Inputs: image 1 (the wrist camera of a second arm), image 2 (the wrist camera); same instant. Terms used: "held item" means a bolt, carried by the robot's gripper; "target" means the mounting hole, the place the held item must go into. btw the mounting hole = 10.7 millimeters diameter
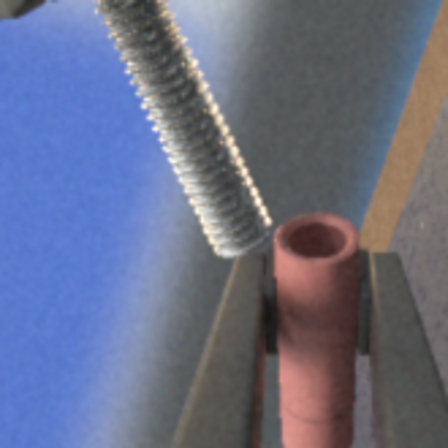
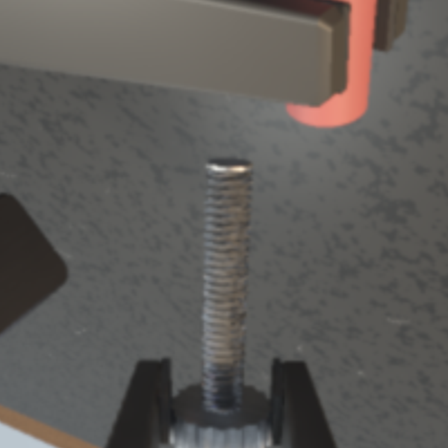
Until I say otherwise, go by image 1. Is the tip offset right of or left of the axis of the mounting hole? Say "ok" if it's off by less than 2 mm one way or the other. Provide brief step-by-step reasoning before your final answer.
Tip at (245, 240), mounting hole at (317, 236)
Gap along the axis ≈ 10.9 mm
Pushed straight in, it lands at (248, 292)
Its miss has a component of 70.9 px left
Scale that way ≈ 5.79 px/mm
Offset = 70.9 / 5.79 = 12.2 mm
Answer: left

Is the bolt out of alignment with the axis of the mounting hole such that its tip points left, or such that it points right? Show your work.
Tip at (245, 240)
30 mm back along its center line: (163, 71)
If it were straight, that would be at (234, 70)
The difference has a component of 74.0 px left
At about 7.06 px/mm, that's 74.0 / 7.06 = 10.5 mm
Its tail end leans asin(10.5 / 30) = 20° that way, so its tip points right
Answer: right

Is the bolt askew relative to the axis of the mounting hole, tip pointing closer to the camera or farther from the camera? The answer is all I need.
closer

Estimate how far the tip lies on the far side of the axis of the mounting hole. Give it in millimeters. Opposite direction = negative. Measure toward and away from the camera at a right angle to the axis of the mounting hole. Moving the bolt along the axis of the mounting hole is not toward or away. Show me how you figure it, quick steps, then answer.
Image 1: tip at (245, 240), mounting hole at (317, 236)
Image 2: tip at (229, 162), mounting hole at (326, 106)
Let g be the gap along the axis, d the offset away from image 1's camera, and s the offset to the right in image 1
s ≈ -12.2 mm
In image 1 it looks -0.6 mm out along the axis: 0.79 g + 0.61 d + 0.03 s = -0.6
In image 2 it looks -18.9 mm across the axis (right is positive): 0.86 d + 0.52 s = -18.9
Solving: g = 11.0 mm, d = -14.6 mm
Answer: -14.6
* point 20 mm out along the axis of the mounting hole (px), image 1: (317, 140)
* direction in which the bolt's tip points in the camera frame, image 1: [0.36, 0.82, 0.44]
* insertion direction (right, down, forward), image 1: [0.00, 0.80, 0.60]
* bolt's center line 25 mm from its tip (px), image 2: (225, 278)
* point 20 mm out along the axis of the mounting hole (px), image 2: (322, 192)
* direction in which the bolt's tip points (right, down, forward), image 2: [0.03, -0.91, -0.41]
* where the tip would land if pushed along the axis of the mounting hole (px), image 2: (226, 113)

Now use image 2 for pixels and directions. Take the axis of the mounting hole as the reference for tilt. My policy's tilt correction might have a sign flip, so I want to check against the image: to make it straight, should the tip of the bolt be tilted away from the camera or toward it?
The tip should be tilted toward the camera.

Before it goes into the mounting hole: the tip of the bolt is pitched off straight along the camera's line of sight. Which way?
Away from the lens
